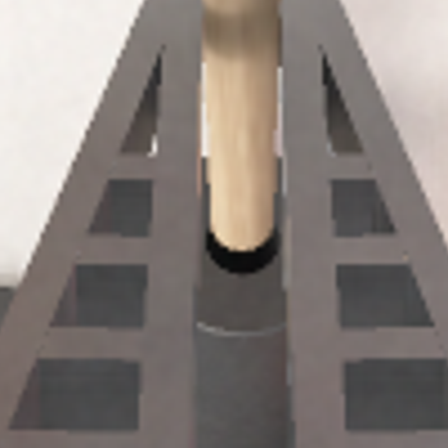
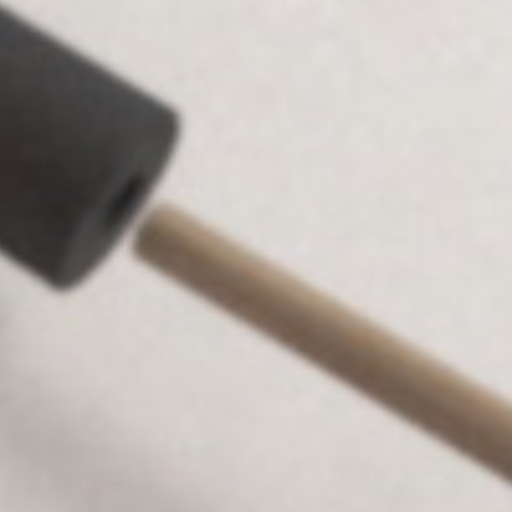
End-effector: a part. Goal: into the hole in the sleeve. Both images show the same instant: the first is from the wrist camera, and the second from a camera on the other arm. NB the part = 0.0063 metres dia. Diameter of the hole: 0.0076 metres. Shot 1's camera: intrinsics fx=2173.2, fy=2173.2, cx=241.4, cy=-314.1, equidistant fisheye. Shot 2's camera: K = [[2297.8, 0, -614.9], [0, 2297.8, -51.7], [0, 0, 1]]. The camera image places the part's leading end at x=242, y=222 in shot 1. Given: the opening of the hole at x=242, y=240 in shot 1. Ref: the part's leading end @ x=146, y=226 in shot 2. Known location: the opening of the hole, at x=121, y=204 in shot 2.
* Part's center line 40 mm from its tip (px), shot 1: x=241, y=57
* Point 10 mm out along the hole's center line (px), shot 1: x=242, y=202
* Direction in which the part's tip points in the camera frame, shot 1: [0.00, 0.57, 0.82]
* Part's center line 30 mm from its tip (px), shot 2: x=448, y=406
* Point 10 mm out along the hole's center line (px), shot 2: x=215, y=263
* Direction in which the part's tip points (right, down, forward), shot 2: [-0.72, -0.46, 0.52]
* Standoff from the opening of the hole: 3 mm
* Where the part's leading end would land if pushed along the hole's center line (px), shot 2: x=119, y=210
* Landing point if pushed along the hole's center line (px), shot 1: x=242, y=233
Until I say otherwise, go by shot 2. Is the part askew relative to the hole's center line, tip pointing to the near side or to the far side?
Far side
